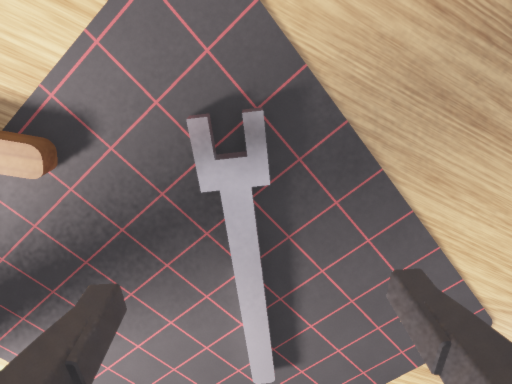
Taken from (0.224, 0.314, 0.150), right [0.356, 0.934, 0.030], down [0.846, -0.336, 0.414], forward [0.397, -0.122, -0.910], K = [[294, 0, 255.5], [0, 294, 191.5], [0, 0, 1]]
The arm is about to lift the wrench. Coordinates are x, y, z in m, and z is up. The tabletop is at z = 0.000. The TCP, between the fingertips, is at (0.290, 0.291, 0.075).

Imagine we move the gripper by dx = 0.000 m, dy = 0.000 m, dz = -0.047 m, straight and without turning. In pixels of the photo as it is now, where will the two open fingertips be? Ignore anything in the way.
(161, 223) and (344, 214)

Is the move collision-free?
Yes

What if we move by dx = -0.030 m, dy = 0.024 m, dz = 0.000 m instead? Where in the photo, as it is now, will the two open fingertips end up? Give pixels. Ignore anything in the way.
(144, 194) and (455, 180)

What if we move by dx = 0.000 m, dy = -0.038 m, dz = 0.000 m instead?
(26, 329) and (279, 316)
